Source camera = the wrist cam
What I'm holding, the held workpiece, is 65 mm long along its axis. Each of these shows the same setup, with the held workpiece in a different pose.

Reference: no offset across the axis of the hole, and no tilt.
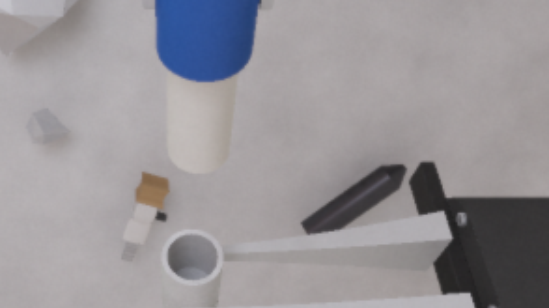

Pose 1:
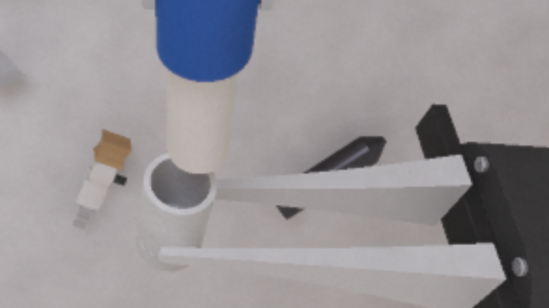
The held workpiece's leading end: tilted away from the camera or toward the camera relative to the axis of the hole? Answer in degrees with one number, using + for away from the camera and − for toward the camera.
1.8
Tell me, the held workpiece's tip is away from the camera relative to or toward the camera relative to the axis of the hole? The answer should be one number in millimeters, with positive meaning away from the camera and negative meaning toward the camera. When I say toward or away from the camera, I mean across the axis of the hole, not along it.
3.4
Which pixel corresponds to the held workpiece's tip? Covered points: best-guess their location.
(198, 150)
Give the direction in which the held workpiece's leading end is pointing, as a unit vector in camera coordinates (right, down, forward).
[0.02, 0.62, 0.79]
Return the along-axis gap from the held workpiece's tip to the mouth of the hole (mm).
11.1 mm

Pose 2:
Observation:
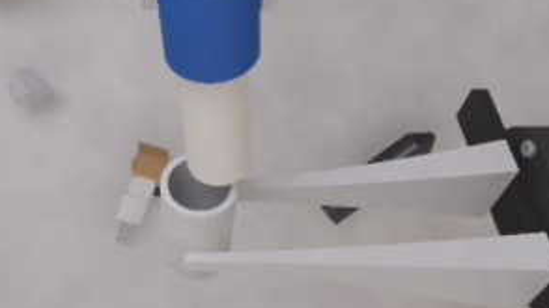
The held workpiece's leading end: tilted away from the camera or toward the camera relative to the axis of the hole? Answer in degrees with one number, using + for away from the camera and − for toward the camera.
-1.8
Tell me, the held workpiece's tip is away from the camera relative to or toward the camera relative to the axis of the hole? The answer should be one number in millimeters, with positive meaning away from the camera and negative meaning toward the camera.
4.7
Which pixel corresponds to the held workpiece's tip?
(218, 163)
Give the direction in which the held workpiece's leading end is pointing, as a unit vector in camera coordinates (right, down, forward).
[0.11, 0.67, 0.73]
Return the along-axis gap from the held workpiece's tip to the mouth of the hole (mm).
3.0 mm

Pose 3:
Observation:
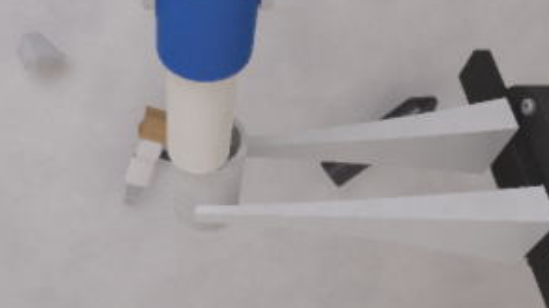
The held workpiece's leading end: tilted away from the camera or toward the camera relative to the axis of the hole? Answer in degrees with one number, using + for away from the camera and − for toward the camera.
0.0
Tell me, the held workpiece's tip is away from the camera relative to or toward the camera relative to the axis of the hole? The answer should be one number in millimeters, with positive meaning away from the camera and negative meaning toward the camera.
-5.1
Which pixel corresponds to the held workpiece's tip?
(198, 150)
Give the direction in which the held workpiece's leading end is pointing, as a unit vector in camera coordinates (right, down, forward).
[0.02, 0.62, 0.79]
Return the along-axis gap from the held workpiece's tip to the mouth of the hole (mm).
1.6 mm

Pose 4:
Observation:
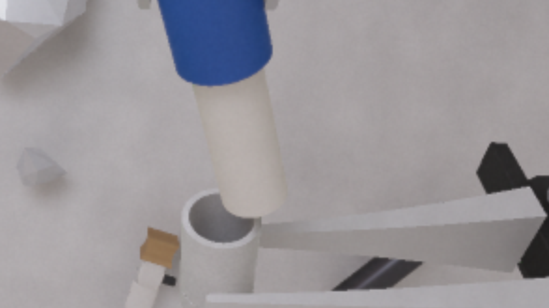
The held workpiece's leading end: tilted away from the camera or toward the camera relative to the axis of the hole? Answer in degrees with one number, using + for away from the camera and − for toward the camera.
-4.3
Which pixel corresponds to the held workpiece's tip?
(255, 198)
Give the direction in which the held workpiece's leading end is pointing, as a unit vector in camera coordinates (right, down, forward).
[0.25, 0.81, 0.53]
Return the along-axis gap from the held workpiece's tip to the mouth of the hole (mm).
7.3 mm

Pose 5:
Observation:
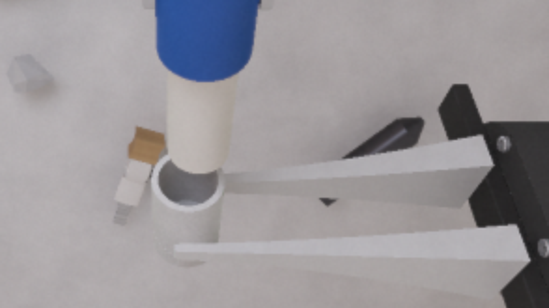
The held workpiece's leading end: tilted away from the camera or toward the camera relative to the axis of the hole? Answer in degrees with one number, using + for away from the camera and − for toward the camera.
0.0
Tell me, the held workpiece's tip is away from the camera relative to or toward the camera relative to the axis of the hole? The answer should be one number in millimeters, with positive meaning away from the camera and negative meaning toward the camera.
1.9
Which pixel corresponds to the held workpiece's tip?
(198, 150)
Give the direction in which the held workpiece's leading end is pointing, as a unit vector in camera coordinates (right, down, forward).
[0.02, 0.62, 0.79]
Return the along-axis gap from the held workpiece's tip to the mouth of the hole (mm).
11.1 mm

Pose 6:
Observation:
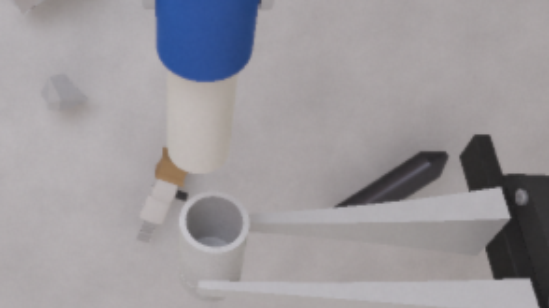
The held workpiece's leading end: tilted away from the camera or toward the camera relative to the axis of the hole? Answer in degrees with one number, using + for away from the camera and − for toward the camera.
0.0
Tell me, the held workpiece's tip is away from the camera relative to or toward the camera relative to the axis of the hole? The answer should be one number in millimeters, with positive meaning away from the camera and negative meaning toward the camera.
4.5
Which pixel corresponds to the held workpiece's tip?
(198, 150)
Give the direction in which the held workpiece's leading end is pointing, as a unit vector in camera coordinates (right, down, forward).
[0.02, 0.62, 0.79]
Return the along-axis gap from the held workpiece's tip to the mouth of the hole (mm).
27.6 mm

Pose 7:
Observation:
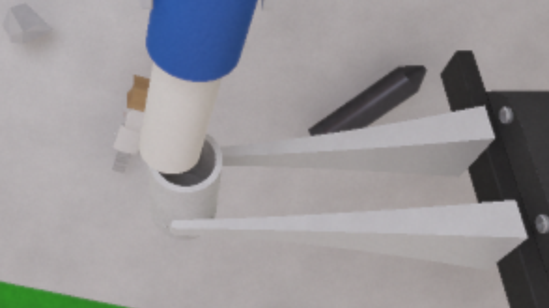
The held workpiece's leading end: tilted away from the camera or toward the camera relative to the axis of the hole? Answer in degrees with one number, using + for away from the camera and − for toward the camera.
-6.5
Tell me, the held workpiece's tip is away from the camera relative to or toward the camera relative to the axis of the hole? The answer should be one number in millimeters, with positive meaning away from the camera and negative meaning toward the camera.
-1.1
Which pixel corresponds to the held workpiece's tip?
(169, 150)
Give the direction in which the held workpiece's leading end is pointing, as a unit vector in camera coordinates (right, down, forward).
[-0.11, 0.62, 0.78]
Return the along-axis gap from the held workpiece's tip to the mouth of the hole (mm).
6.3 mm
